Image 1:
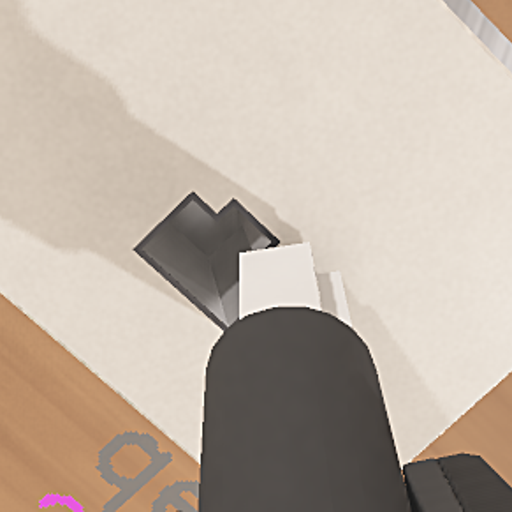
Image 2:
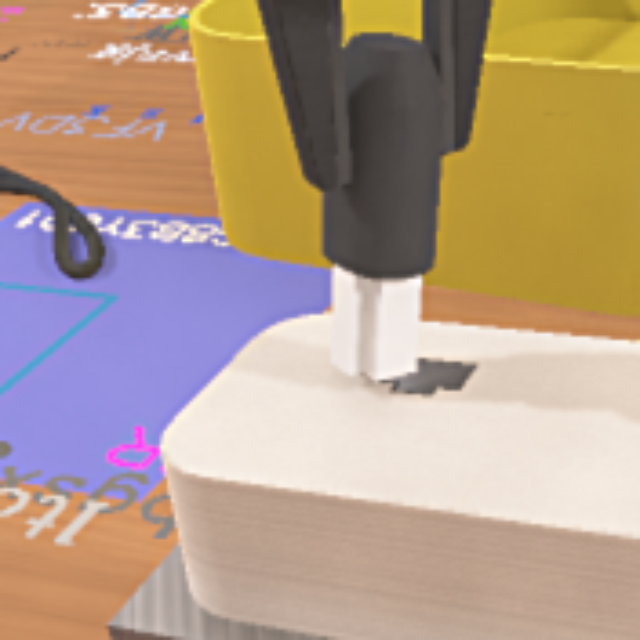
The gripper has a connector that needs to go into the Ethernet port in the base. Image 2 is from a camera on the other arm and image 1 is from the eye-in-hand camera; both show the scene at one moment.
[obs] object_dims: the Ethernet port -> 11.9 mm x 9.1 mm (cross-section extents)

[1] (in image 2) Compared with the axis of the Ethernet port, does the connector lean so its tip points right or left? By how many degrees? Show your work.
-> Tip at (372, 363)
30 mm back along its center line: (382, 149)
If it were straight, that would be at (350, 156)
The difference has a component of 32.5 px right
At about 7.65 px/mm, that's 32.5 / 7.65 = 4.2 mm
Its back end leans asin(4.2 / 30) = 8° that way, so its tip points left
Final answer: Left, 8 deg
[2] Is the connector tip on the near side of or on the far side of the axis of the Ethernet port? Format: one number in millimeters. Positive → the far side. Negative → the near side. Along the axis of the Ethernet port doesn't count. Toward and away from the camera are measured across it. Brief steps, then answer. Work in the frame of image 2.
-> Image 2: tip at (372, 363), Ethernet port at (426, 373)
Image 1: tip at (285, 302), Ethernet port at (210, 264)
Let g be the gap along the axis, d the offset away from image 2's camera, and s the offset to the right in image 2
s ≈ -7.5 mm
In image 2 it looks 2.0 mm out along the axis: 0.89 g + 0.46 d + 0.01 s = 2.0
In image 1 it looks 5.8 mm across the axis (right is positive): -0.59 d - 0.81 s = 5.8
Solving: g = 2.1 mm, d = 0.5 mm
Final answer: 0.5
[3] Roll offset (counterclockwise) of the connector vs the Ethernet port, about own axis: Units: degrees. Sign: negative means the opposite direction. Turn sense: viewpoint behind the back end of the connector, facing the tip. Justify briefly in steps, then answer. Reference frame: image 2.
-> Across its tip, its midline runs from (347, 369) to (397, 357)
Matched to the Ethernet port, that would run from (360, 374) to (384, 352)
So it's rolled about 33° clockwise
Final answer: -33
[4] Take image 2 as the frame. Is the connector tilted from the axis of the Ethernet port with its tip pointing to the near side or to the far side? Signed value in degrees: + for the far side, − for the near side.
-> -4
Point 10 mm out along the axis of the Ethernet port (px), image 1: (226, 317)
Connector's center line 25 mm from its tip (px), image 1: (303, 489)
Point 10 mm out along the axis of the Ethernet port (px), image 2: (421, 308)
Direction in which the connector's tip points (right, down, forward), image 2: [-0.05, 0.83, 0.56]
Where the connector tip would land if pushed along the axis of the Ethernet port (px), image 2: (374, 376)
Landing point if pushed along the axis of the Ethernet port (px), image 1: (281, 291)
